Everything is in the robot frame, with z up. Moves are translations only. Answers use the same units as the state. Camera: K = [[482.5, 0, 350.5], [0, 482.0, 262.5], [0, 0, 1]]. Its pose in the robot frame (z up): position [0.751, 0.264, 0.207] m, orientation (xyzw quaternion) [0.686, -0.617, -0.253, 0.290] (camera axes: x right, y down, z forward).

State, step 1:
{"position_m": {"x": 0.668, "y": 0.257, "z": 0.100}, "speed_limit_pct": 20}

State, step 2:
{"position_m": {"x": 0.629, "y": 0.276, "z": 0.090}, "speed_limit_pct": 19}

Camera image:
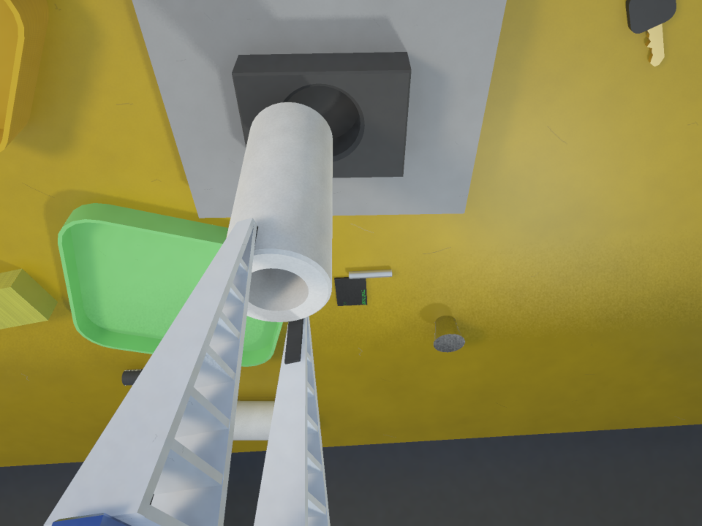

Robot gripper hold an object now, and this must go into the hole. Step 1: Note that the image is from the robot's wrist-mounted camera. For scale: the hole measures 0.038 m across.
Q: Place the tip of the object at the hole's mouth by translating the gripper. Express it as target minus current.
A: {"x": 0.000, "y": -0.013, "z": -0.014}
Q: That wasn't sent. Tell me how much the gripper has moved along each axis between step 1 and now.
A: {"x": -0.039, "y": 0.019, "z": -0.010}
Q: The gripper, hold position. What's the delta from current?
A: {"x": 0.000, "y": 0.000, "z": 0.000}
